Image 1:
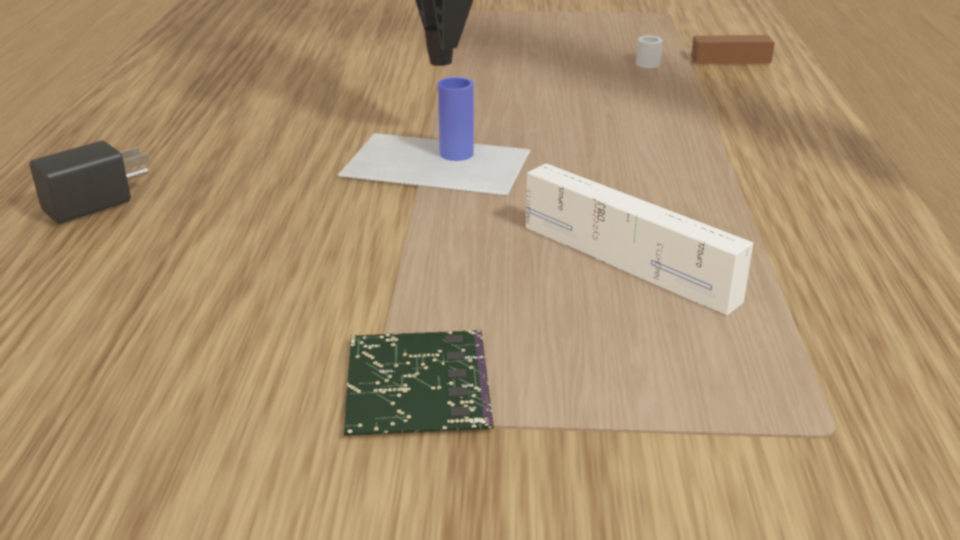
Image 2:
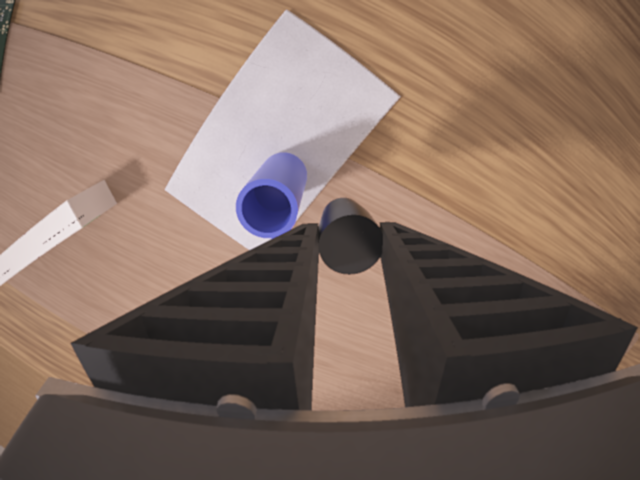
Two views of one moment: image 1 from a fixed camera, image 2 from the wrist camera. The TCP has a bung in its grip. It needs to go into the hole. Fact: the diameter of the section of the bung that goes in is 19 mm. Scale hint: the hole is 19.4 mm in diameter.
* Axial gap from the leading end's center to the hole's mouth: 4.5 mm
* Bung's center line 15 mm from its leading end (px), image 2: (348, 234)
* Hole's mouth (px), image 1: (455, 83)
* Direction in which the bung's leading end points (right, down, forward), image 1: [0.04, 0.89, 0.45]
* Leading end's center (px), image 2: (342, 217)
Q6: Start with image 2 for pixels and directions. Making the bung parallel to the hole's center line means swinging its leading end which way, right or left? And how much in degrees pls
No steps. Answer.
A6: Right, 5°
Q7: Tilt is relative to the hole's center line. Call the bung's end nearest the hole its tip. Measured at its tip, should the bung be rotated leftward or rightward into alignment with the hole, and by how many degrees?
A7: Rightward, 5°
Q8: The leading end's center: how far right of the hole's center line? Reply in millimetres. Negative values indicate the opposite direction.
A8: 28.3
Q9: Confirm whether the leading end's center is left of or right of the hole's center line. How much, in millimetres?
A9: Right, 28.3 mm
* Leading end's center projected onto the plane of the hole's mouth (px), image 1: (441, 69)
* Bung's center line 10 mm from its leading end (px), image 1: (440, 48)
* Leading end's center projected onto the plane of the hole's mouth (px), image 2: (342, 213)
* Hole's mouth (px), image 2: (266, 209)
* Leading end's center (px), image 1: (441, 63)
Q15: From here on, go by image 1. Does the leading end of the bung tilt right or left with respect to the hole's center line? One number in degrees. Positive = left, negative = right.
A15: -2
